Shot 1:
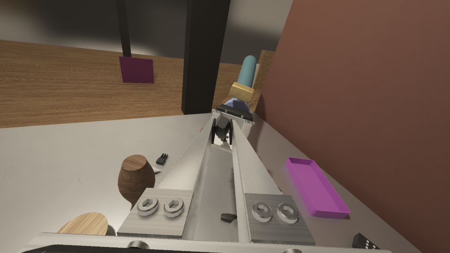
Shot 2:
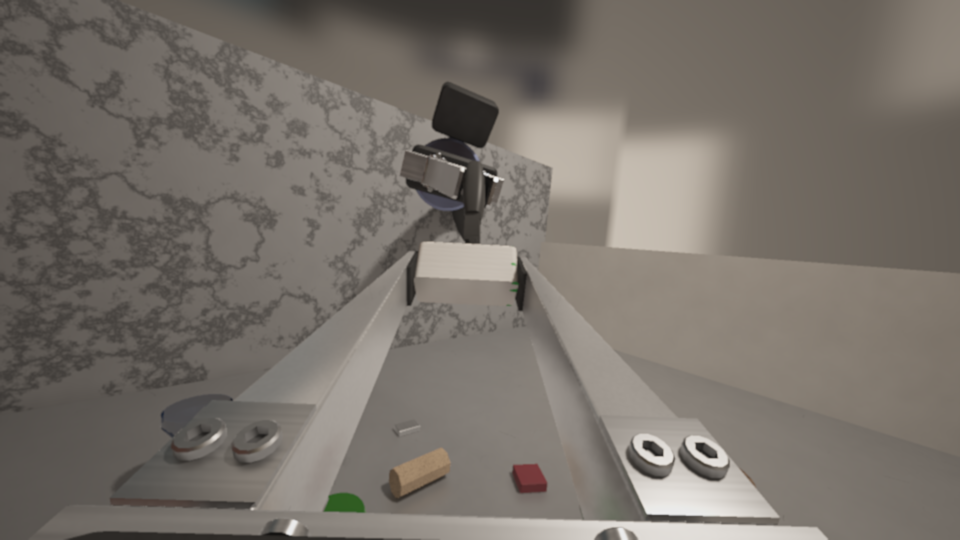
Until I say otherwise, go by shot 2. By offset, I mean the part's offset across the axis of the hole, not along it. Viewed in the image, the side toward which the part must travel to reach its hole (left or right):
Left

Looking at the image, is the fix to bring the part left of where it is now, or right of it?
The fix is to bring it left.

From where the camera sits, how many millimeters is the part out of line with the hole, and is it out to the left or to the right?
4 mm, to the right
